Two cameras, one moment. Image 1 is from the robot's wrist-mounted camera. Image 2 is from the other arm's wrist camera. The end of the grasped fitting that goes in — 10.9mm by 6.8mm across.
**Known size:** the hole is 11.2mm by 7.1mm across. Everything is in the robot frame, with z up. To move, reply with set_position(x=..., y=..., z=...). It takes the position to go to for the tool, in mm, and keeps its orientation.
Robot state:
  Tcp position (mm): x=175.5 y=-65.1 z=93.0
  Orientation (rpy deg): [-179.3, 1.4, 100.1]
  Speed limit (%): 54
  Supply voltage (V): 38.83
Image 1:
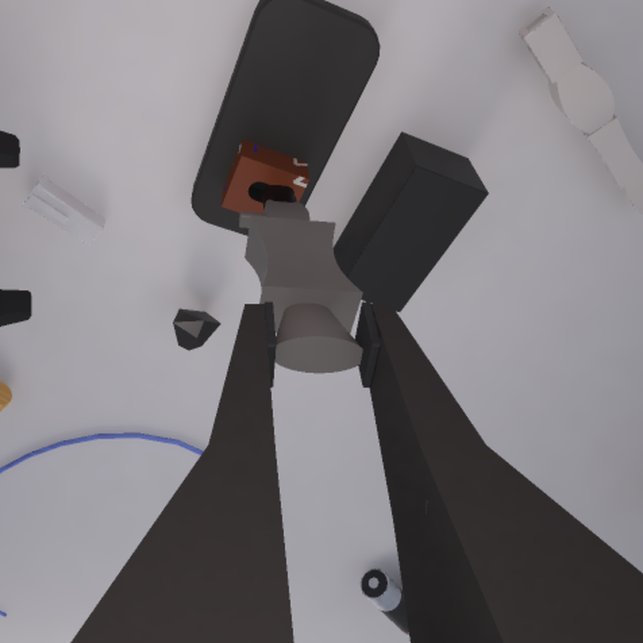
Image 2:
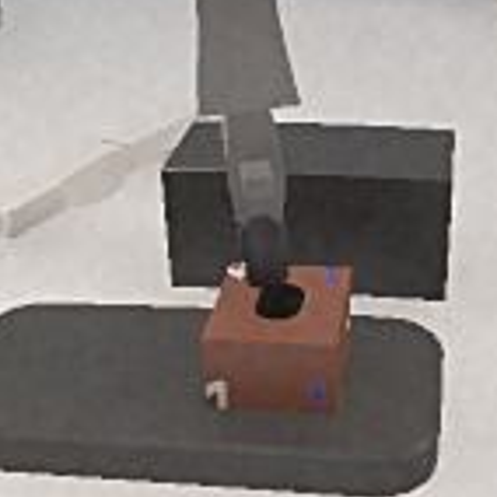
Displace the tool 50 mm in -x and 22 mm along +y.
set_position(x=125.5, y=-43.1, z=93.0)
